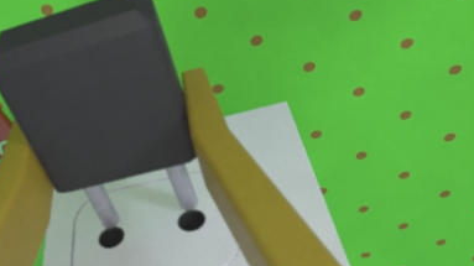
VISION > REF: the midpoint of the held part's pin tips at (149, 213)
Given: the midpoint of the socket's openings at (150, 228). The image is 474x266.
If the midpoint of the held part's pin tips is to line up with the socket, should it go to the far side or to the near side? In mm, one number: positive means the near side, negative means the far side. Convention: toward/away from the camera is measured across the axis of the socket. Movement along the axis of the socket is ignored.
4
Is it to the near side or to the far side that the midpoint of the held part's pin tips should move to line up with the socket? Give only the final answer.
near side
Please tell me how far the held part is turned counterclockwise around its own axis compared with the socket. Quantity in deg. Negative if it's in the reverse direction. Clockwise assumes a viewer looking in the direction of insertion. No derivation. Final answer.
0
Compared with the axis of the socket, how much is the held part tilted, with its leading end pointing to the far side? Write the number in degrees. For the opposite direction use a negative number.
0
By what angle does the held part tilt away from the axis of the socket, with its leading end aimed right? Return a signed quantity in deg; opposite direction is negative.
1
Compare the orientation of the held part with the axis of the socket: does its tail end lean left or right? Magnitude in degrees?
left, 1°
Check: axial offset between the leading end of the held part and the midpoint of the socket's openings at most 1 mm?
yes
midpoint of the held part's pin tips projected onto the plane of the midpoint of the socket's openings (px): (150, 214)
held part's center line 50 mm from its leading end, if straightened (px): (75, 36)
